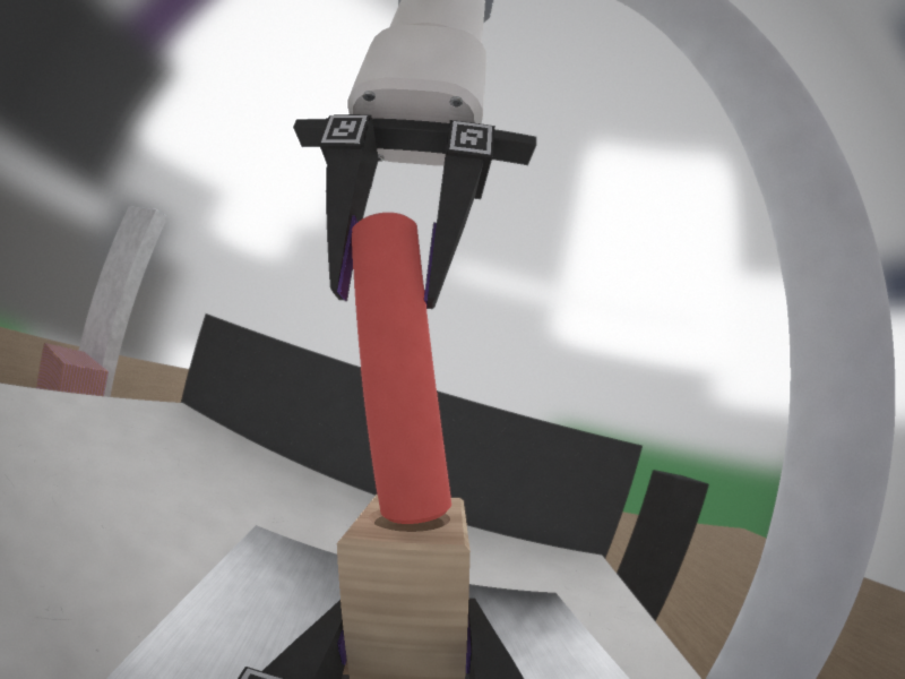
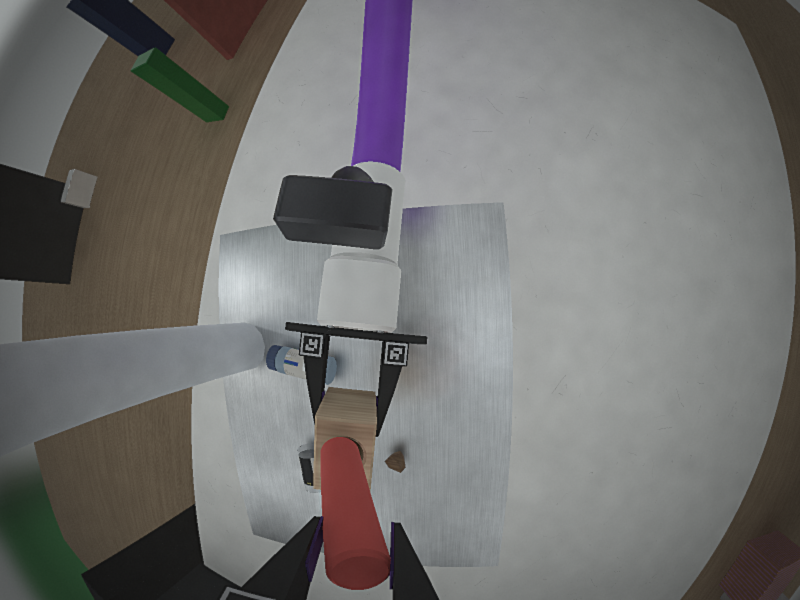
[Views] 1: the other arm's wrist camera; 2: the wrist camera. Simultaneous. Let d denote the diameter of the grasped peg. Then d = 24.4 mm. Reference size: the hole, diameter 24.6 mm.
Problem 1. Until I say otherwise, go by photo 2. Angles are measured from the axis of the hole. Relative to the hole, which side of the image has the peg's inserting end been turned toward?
Left
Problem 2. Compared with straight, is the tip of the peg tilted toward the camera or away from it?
The tip is tilted 2° away from the camera.
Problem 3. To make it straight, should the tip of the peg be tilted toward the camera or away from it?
The tip should be tilted 2° toward the camera.
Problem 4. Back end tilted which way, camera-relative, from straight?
Toward the camera.
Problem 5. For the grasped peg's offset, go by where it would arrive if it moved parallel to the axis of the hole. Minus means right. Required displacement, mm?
-3.2 mm
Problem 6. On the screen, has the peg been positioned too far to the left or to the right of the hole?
It has been positioned too far to the left.
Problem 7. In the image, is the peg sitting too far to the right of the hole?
No
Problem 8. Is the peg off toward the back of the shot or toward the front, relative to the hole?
Toward the front
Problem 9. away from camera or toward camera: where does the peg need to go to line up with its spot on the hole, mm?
away from camera, 3.2 mm
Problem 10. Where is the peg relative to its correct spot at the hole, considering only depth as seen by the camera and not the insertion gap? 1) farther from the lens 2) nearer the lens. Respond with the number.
2
